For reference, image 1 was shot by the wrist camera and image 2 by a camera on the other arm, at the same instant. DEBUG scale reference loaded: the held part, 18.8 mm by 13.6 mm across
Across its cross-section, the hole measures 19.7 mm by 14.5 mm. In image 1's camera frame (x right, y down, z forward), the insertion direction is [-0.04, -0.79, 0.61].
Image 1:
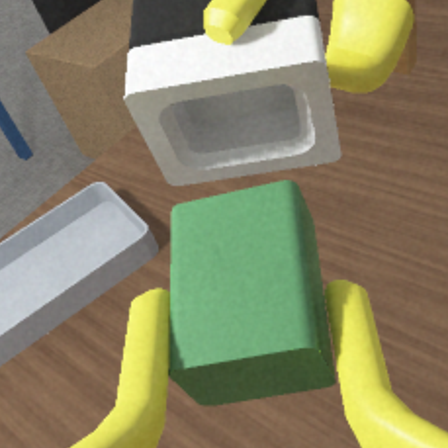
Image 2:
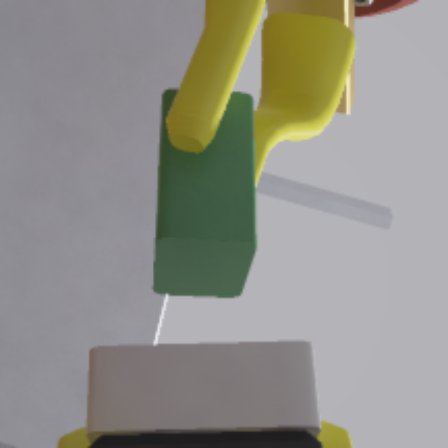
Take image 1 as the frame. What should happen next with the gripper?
Swing the held part's tail end 2 degrees further from the camera, pivoting on its leading end. Roll it 5 degrees clockwise, as seen from its tail end. Then slide it straight in.

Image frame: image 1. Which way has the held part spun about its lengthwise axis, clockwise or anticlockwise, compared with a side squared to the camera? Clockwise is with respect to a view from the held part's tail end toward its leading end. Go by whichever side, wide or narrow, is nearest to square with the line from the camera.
Anticlockwise

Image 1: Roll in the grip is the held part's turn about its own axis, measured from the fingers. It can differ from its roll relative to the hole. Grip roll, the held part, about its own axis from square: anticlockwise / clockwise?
Anticlockwise

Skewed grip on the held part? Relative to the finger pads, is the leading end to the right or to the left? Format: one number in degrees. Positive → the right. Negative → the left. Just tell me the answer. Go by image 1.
-1
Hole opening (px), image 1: (239, 130)
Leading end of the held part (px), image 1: (244, 217)
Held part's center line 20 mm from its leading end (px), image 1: (252, 346)
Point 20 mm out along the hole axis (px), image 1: (244, 237)
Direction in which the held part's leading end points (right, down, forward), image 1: [-0.05, -0.76, 0.64]
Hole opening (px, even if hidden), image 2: (202, 385)
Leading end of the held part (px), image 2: (201, 270)
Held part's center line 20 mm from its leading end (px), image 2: (203, 152)
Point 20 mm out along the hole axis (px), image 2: (198, 251)
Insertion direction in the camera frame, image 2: [0.02, 0.90, -0.43]
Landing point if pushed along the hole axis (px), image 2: (204, 384)
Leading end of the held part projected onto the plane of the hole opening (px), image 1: (240, 128)
